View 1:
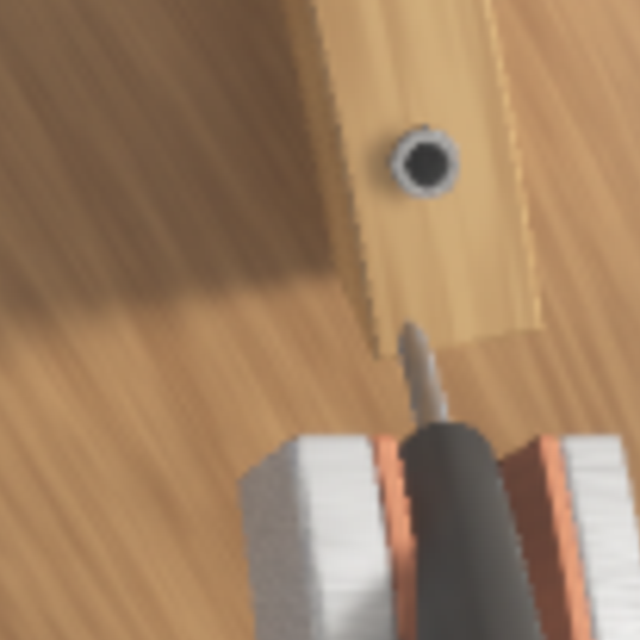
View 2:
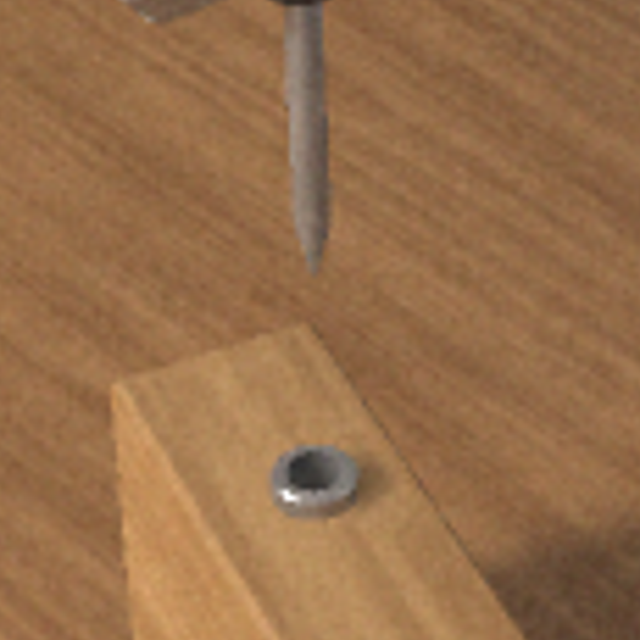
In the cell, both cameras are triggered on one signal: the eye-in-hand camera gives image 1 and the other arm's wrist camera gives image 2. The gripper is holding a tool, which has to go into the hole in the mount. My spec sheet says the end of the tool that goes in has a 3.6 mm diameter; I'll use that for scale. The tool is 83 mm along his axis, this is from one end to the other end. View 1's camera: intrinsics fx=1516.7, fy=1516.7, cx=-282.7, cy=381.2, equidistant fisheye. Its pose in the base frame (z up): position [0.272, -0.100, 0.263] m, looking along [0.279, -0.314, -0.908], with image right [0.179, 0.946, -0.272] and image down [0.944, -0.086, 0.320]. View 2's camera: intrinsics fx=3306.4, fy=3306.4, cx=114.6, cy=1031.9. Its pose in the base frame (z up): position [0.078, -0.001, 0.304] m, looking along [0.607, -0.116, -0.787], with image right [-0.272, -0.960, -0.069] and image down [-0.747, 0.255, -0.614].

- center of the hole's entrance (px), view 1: x=427, y=165
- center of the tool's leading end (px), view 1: x=406, y=319
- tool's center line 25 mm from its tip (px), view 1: x=435, y=436
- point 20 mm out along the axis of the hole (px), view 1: x=459, y=200
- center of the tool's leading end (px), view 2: x=314, y=273
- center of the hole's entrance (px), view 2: x=314, y=471
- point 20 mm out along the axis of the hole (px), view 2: x=309, y=309
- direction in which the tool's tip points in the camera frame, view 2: [0.08, 0.76, 0.65]
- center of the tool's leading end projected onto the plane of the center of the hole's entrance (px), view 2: x=317, y=359
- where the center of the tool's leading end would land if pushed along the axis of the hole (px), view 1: x=393, y=294

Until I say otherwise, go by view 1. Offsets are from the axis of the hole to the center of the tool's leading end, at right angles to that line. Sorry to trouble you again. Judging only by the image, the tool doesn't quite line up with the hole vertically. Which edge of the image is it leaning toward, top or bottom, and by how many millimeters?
Bottom, 16.2 mm

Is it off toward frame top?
No

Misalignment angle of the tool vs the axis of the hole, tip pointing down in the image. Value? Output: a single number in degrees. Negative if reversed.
-11

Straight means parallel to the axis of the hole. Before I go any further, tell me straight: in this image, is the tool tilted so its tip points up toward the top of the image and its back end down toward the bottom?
Yes

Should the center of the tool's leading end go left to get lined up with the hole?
no

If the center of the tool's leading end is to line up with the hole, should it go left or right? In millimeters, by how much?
2.4 mm right
